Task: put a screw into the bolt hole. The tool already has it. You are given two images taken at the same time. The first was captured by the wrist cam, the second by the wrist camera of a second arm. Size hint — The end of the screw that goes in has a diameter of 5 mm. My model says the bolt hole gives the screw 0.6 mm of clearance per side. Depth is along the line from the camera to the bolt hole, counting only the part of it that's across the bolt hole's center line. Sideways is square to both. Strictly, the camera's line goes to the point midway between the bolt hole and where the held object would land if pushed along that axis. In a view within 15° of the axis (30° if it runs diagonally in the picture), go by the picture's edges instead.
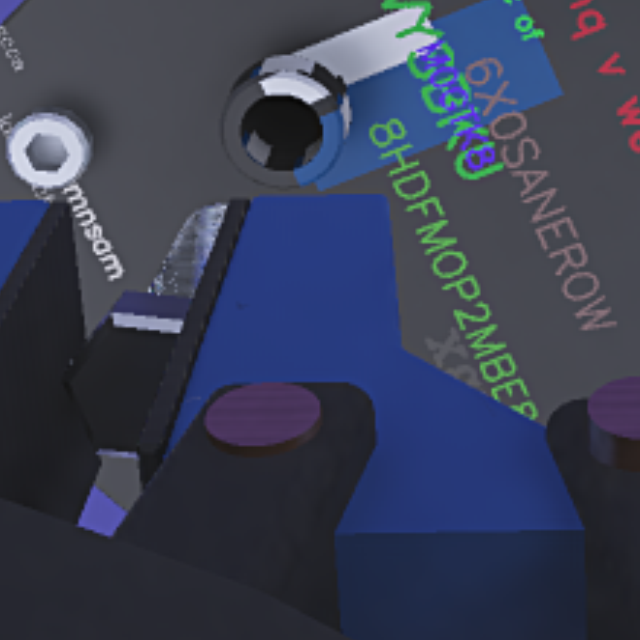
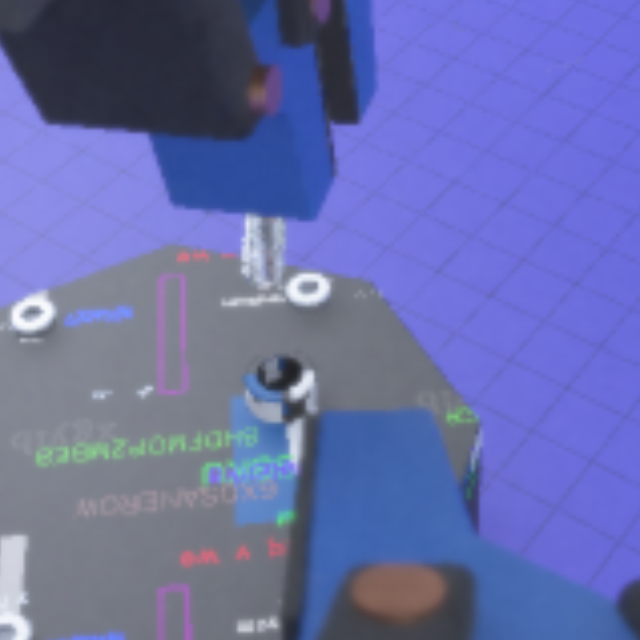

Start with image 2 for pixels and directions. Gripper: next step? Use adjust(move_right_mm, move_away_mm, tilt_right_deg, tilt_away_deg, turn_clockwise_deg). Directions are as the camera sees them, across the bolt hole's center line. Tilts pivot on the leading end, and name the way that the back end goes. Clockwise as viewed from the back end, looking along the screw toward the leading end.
adjust(0.7, -2.7, -6, 4, 0)
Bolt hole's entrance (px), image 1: (281, 132)
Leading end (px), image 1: (219, 238)
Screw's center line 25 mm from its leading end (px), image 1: (155, 371)
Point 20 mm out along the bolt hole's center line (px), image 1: (241, 239)
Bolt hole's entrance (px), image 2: (280, 373)
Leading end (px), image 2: (263, 272)
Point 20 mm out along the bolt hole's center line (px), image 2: (268, 262)
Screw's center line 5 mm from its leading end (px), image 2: (264, 245)
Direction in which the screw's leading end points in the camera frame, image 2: [-0.09, 0.69, 0.71]
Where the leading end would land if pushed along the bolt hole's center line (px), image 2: (273, 359)
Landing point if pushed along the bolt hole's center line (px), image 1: (253, 154)

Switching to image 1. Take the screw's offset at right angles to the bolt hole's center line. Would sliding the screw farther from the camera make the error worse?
Yes

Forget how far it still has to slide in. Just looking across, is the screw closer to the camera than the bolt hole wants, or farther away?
farther away

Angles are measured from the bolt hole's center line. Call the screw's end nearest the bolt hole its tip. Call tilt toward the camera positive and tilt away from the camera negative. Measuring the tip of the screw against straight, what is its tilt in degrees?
-7.0°

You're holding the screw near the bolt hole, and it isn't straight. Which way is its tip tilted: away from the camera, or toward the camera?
away
